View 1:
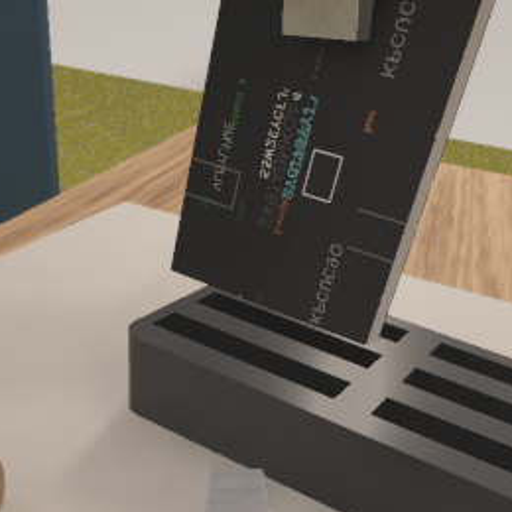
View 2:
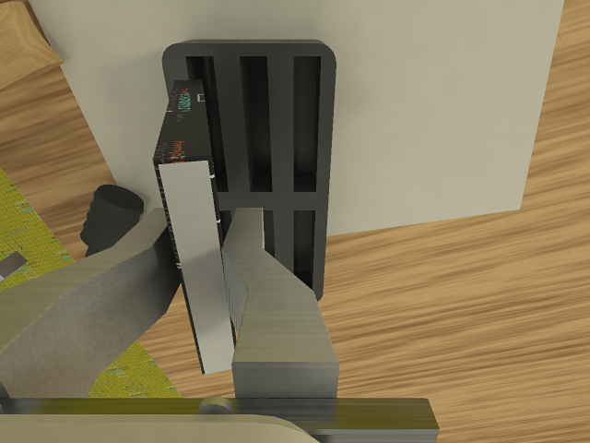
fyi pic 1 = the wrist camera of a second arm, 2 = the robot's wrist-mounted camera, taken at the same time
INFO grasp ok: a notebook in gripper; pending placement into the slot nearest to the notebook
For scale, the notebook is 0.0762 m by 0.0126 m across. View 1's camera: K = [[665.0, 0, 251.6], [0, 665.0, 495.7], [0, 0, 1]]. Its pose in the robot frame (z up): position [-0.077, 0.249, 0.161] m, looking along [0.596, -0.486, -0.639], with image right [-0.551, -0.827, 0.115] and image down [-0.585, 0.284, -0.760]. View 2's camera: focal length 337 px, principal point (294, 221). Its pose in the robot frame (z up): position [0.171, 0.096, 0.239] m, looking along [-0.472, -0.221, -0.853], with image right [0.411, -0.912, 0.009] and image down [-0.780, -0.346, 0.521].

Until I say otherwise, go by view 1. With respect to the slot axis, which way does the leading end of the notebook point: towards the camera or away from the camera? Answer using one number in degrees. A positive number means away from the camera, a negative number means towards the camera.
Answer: -12
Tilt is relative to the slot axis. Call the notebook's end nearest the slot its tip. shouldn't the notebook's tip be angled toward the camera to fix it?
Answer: no
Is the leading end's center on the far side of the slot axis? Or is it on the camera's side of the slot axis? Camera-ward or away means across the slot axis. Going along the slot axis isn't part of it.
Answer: Camera's side
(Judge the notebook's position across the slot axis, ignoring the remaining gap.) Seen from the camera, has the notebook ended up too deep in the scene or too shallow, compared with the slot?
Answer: Too shallow
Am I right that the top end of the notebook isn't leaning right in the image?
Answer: No
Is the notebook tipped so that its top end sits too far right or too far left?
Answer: right
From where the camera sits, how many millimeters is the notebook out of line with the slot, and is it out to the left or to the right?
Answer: 5.6 mm, to the right
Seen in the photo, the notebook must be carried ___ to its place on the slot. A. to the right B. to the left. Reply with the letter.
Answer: B
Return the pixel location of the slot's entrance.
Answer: (248, 352)
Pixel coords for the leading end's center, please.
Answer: (270, 304)
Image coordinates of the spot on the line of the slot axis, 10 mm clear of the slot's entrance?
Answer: (251, 327)
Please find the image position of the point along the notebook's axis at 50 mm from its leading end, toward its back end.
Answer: (312, 143)
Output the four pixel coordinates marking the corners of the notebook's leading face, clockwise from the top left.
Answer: (171, 270), (190, 269), (376, 341), (364, 345)
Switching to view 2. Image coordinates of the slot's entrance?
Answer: (209, 131)
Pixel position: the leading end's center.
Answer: (200, 156)
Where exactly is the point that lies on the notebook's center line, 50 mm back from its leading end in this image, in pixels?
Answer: (202, 198)
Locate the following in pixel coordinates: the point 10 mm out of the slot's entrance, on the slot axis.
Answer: (205, 136)
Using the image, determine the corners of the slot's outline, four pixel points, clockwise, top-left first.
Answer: (185, 56), (213, 56), (228, 192), (206, 192)
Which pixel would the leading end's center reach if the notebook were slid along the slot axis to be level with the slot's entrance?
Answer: (208, 143)
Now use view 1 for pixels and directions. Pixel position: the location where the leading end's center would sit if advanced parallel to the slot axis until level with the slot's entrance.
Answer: (262, 360)
